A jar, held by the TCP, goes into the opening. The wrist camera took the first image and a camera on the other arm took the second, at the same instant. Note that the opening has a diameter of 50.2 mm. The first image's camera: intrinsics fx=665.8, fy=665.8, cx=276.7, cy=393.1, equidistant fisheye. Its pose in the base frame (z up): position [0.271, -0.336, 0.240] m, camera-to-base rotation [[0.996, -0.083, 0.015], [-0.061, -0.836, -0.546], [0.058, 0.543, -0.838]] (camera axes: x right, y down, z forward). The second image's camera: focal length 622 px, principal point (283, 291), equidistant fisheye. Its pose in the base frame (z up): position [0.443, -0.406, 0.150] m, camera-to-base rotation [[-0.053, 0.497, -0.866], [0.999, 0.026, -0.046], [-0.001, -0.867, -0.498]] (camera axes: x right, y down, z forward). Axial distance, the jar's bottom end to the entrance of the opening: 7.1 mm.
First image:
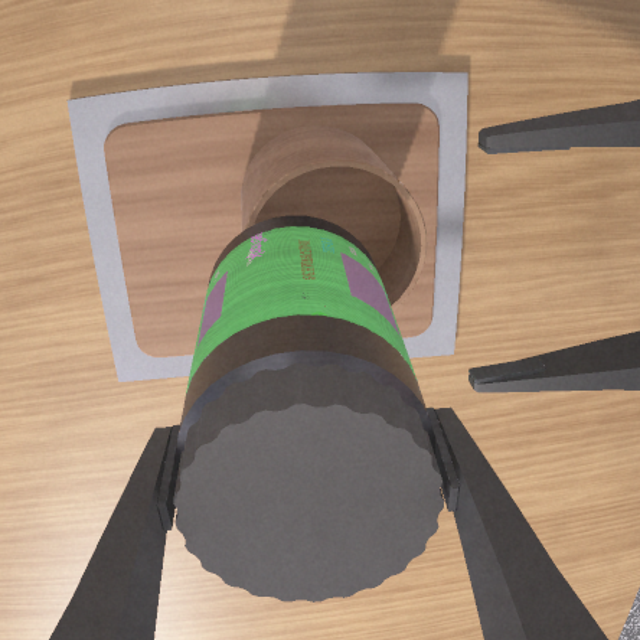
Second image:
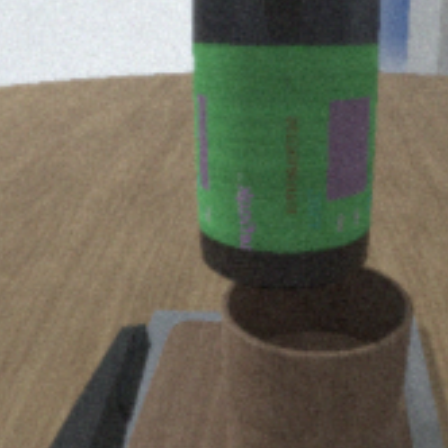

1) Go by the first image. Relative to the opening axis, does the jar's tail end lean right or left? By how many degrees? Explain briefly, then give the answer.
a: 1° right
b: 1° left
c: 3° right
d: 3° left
Leading end at (294, 295)
50 mm back along its center line: (301, 390)
If it were straight, that would be at (313, 390)
The difference has a component of 11.3 px left
At about 4.58 px/mm, that's 11.3 / 4.58 = 2.5 mm
Its tail end leans asin(2.5 / 50) = 3° that way, so its leading end points right
Final answer: d
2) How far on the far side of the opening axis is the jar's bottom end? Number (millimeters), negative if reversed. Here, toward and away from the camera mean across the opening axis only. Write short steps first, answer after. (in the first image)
The first image: leading end at (294, 295), opening at (336, 250)
The second image: leading end at (284, 255), opening at (317, 300)
Let g be the gap along the axis, d the offset away from the first image's camera, and s the offset to the right in the first image
s ≈ -15.0 mm
In the first image it looks 7.4 mm out along the axis: 0.38 g + 0.92 d + 0.09 s = 7.4
In the second image it looks 12.7 mm out along the axis: 0.86 g - 0.12 d - 0.5 s = 12.7
Solving: g = 7.0 mm, d = 6.6 mm
Final answer: 6.6
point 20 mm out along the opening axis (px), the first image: (347, 277)
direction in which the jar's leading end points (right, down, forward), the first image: [-0.01, -0.54, 0.84]
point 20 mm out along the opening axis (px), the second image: (319, 234)
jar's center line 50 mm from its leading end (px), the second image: (285, 83)
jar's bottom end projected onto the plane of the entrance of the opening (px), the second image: (284, 276)
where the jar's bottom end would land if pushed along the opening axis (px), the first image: (292, 285)
